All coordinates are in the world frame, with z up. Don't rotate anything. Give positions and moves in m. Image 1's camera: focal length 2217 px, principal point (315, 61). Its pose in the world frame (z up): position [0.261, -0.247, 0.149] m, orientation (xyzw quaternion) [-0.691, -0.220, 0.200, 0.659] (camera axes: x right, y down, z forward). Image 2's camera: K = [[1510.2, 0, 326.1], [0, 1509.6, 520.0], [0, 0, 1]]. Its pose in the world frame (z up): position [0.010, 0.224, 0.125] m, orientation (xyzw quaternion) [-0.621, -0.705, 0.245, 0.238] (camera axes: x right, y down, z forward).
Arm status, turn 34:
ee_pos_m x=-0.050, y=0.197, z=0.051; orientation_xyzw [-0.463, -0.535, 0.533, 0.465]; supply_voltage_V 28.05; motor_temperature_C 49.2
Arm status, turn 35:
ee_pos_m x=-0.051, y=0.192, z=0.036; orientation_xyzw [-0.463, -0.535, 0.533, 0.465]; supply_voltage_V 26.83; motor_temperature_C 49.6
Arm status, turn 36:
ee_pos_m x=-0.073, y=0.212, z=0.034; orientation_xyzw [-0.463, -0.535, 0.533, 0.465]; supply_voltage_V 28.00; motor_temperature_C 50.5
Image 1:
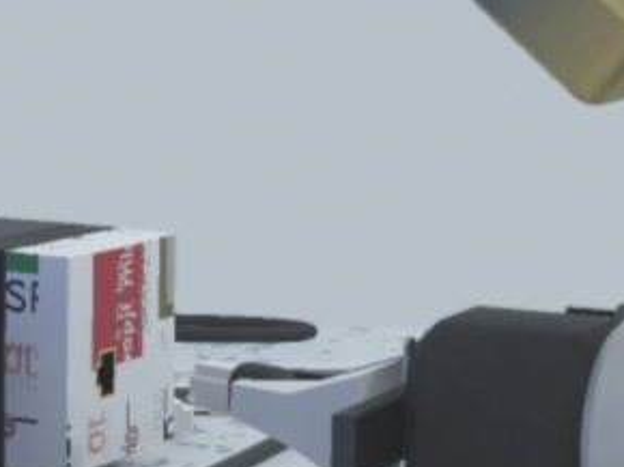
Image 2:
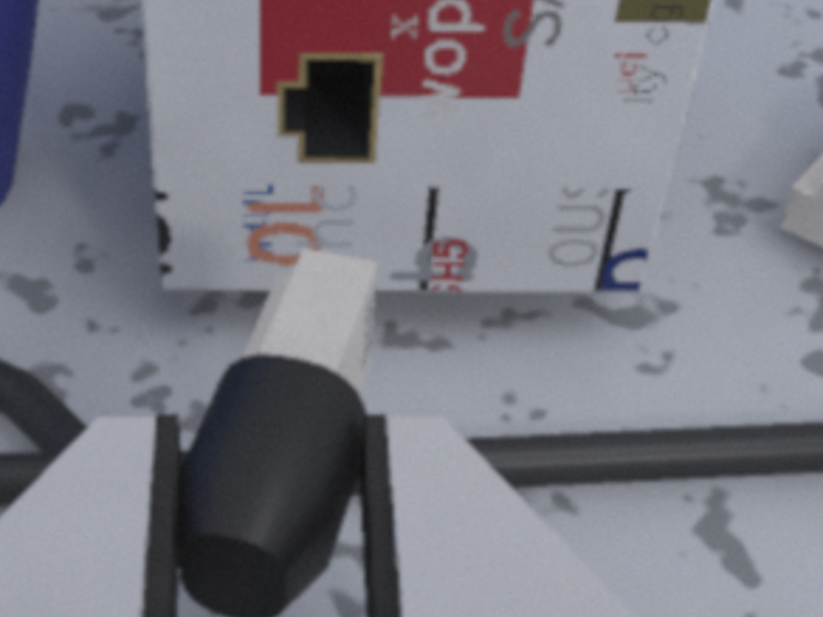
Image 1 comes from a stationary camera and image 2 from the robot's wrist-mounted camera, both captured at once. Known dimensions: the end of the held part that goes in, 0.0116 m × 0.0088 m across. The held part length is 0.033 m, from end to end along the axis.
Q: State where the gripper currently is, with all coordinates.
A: x=-0.073, y=0.212, z=0.034

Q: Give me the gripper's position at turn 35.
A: x=-0.051, y=0.192, z=0.036
